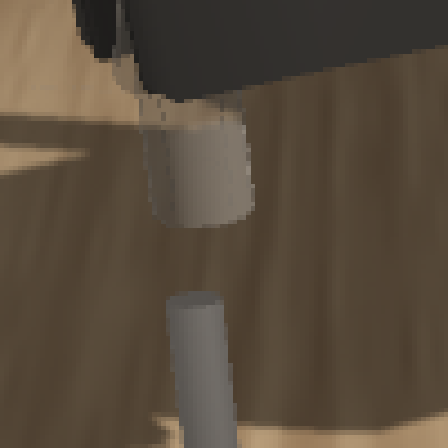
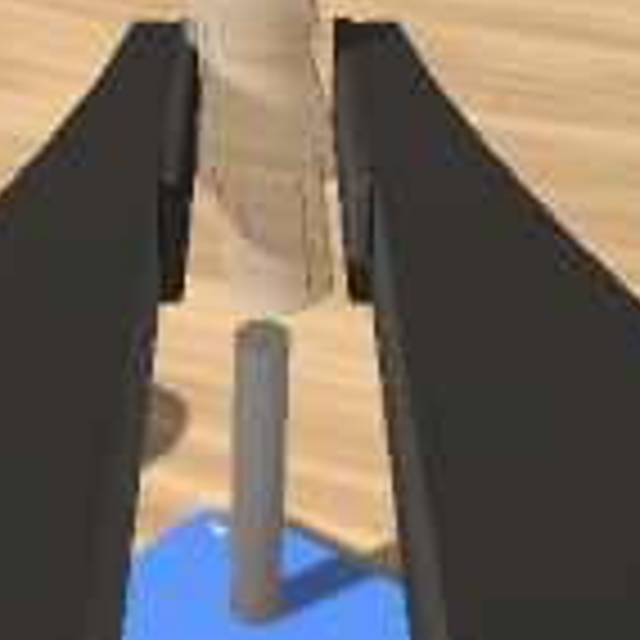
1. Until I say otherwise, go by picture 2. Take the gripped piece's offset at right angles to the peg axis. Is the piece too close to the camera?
Yes.

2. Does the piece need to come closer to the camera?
No.

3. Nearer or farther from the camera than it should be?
nearer

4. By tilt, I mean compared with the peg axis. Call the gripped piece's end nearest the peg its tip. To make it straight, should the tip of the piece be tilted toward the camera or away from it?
The tip should be tilted 2° away from the camera.

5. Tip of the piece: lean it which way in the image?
Left

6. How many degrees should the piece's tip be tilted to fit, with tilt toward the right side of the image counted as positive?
-6°

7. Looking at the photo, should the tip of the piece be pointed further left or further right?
It should be pointed further left.

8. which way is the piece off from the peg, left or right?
right
